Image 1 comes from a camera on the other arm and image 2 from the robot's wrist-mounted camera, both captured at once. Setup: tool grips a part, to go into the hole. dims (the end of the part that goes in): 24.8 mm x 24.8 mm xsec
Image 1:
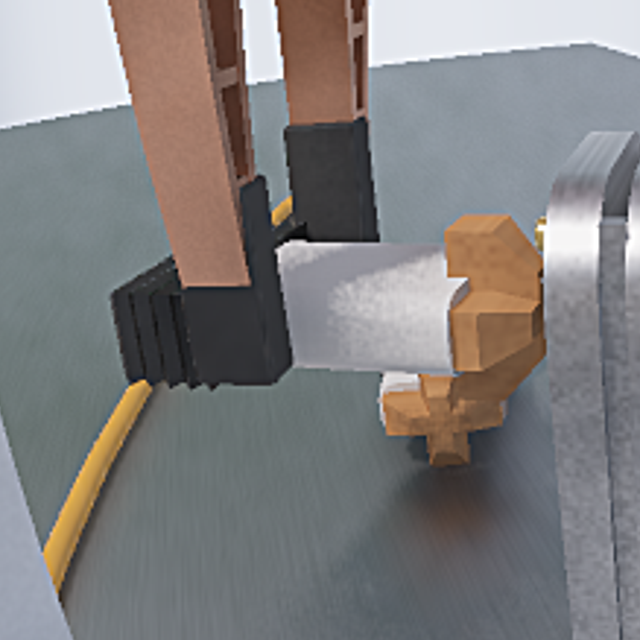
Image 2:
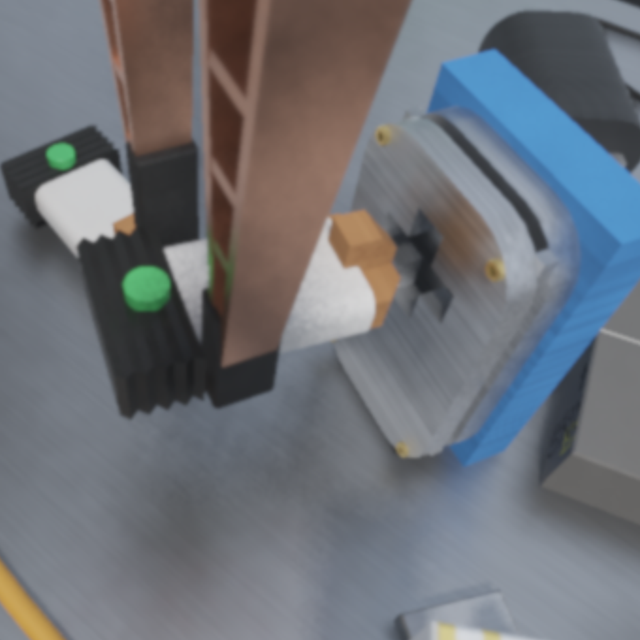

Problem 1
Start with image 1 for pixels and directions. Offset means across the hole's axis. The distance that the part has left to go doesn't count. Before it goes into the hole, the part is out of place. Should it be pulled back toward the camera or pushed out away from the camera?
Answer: Pulled back

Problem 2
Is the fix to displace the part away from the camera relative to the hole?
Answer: No

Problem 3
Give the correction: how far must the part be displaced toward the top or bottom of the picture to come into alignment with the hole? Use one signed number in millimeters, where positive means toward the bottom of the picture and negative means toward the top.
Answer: +1.8 mm

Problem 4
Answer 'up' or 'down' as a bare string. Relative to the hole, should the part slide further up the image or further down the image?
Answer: down

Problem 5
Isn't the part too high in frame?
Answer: Yes

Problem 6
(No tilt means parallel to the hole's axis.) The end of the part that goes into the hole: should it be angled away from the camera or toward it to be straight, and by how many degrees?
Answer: Away from the camera, 4°

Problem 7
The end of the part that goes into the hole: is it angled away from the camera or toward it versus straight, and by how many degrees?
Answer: Toward the camera, 4°

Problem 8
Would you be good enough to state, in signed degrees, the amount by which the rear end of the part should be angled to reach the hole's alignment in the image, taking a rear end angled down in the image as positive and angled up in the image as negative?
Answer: +3°

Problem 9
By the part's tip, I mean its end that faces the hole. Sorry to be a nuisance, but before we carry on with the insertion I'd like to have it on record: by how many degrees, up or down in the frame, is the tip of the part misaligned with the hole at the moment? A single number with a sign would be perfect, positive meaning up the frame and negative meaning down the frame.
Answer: -3°

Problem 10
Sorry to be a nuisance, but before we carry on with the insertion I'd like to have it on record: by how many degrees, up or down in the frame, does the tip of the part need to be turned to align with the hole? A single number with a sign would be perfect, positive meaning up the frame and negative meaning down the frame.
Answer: +3°
